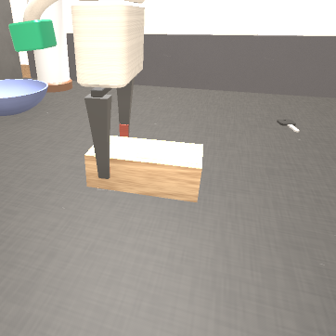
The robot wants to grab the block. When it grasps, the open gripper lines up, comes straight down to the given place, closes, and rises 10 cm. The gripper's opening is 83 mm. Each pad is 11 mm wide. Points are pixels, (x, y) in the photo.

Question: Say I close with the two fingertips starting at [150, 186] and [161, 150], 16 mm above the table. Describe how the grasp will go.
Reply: It's held firmly, and lifts cleanly.
